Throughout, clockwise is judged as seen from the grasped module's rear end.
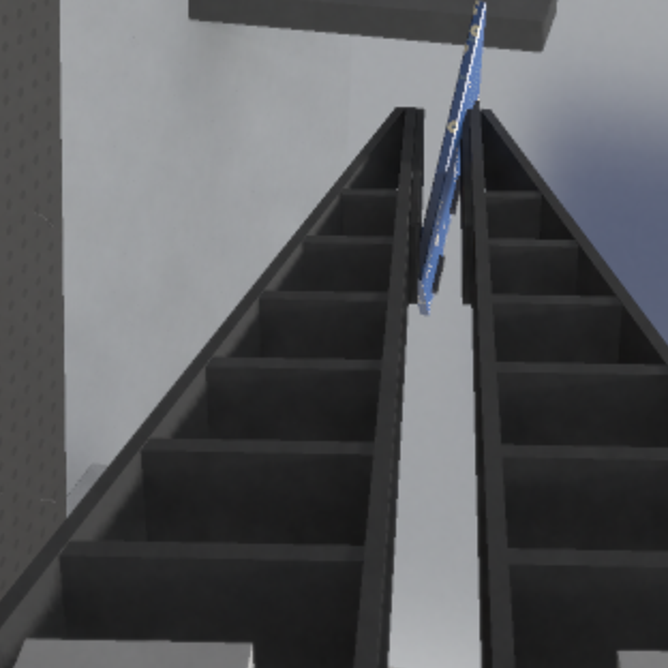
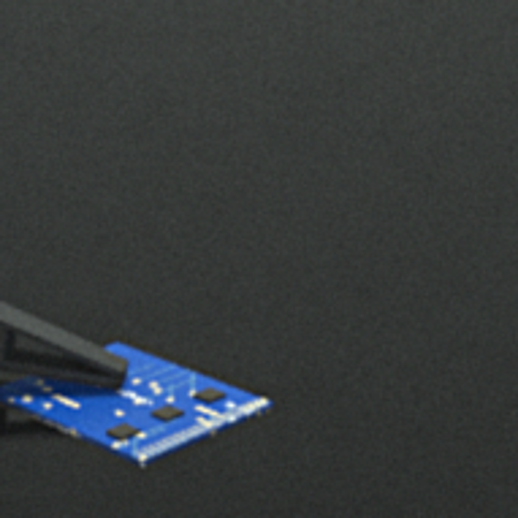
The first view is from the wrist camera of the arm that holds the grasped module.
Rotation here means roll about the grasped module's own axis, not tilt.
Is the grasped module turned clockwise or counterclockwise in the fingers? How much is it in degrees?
12.3° clockwise

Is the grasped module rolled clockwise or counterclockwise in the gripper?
clockwise
